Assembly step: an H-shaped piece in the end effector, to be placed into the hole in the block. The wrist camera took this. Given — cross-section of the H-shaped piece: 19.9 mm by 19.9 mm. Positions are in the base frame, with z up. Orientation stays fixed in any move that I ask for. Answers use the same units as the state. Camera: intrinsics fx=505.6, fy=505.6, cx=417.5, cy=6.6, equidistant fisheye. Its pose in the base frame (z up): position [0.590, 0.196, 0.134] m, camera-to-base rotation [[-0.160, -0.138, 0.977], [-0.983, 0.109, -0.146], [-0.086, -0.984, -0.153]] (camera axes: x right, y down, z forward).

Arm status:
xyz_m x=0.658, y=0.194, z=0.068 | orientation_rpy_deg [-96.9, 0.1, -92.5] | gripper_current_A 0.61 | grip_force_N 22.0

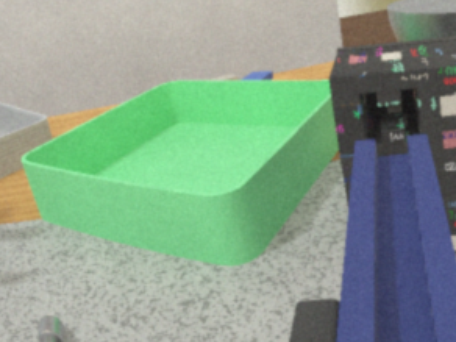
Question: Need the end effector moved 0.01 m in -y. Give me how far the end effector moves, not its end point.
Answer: x=0.000, y=-0.010, z=0.000
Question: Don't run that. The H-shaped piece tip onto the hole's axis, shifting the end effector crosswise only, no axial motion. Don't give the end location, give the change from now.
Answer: x=0.000, y=0.000, z=0.000
